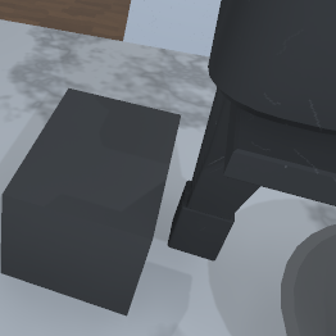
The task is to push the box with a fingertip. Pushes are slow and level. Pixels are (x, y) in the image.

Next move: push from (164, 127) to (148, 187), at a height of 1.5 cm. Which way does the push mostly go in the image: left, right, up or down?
down

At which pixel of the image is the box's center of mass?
(94, 190)

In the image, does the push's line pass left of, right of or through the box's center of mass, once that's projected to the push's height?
Right of it

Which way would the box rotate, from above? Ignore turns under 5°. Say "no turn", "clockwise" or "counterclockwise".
clockwise
